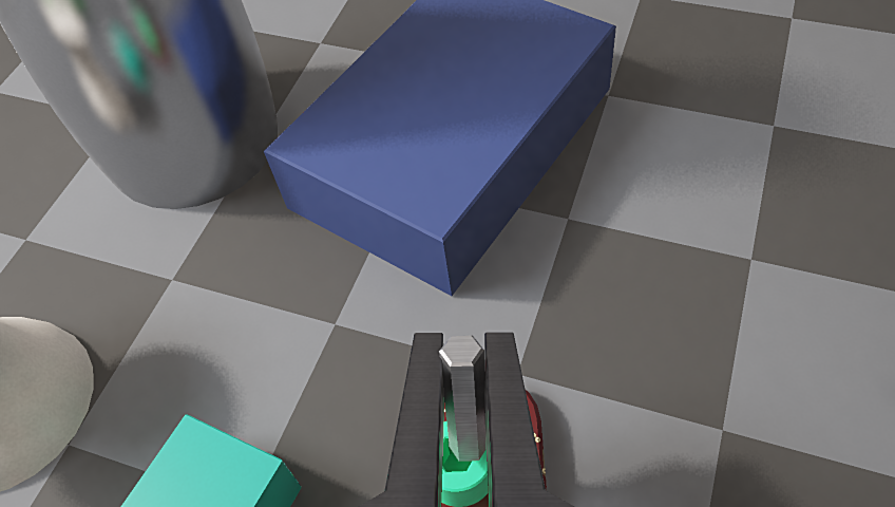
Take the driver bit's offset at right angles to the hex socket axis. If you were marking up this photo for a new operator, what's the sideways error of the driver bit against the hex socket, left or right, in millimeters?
Right, 2.8 mm
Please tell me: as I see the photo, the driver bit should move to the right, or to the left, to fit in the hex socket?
To the left
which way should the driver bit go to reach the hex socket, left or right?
left
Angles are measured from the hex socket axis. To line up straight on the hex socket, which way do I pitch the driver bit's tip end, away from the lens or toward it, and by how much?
Away from the lens, 11°
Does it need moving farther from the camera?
Yes.
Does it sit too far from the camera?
No.
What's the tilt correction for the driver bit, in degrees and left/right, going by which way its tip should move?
4° right
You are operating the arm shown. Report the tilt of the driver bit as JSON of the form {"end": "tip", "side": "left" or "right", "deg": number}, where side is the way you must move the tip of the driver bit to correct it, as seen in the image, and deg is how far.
{"end": "tip", "side": "right", "deg": 4}
